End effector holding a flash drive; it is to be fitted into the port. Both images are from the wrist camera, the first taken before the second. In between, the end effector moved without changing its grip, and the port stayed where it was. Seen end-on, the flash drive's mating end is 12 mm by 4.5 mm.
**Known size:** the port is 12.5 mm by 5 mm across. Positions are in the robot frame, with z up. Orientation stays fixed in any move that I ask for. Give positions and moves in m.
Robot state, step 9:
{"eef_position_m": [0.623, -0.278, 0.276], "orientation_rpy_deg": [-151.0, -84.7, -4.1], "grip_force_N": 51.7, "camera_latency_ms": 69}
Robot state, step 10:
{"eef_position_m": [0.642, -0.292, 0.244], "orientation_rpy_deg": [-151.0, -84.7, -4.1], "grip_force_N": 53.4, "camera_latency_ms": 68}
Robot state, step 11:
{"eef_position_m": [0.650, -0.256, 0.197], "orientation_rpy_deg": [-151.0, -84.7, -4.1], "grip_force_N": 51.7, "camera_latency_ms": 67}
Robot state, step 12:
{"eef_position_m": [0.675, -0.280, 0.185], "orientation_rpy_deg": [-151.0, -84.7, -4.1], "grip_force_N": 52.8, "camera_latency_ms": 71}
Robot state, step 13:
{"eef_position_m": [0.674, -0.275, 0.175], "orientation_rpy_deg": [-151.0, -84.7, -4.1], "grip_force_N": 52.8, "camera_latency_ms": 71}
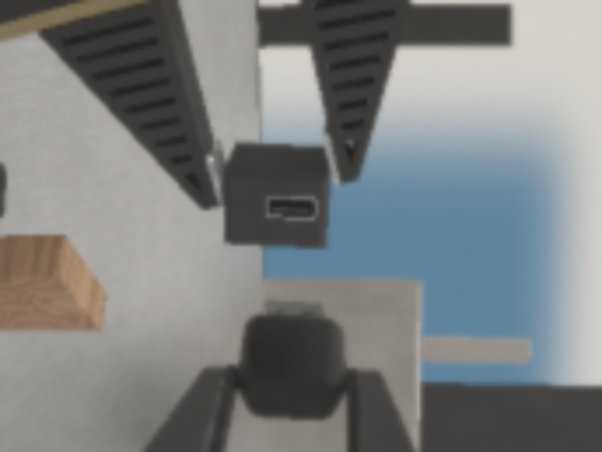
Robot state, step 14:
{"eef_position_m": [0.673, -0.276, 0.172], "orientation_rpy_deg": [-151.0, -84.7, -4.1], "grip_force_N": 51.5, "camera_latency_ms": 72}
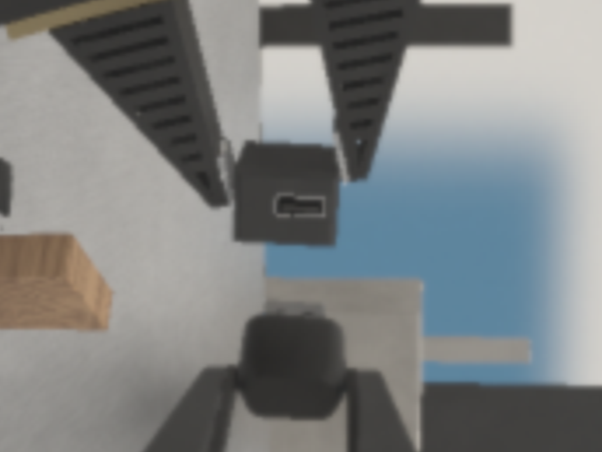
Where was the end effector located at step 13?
[0.674, -0.275, 0.175]
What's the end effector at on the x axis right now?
0.673 m
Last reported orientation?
[-151.0, -84.7, -4.1]
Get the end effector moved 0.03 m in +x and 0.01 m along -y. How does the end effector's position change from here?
[0.030, -0.010, 0.000]
